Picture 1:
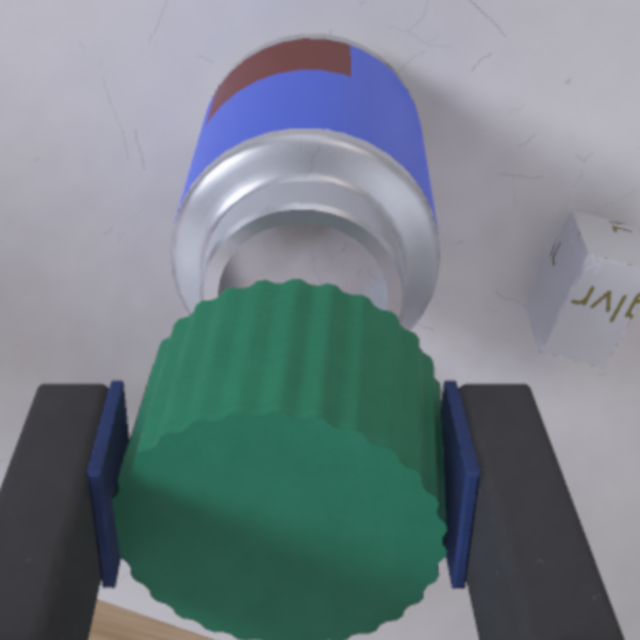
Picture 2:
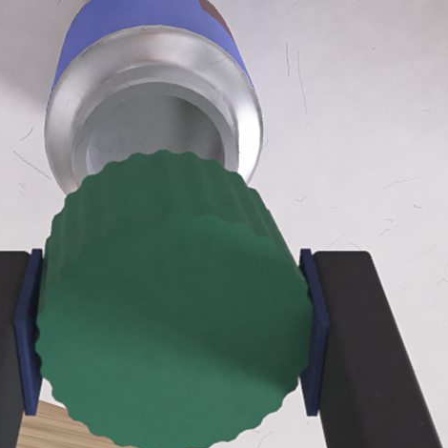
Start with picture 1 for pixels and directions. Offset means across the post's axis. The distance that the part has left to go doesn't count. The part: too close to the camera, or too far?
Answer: Too close
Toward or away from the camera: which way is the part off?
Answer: Toward the camera
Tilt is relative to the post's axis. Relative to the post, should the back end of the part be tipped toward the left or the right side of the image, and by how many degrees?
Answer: Toward the right side, 2 degrees
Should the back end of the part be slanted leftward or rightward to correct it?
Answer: It should be slanted rightward.
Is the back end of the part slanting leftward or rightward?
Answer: It slants leftward.
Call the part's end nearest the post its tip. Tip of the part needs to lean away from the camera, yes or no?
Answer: Yes
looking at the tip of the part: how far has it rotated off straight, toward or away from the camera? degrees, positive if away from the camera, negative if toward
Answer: -3°
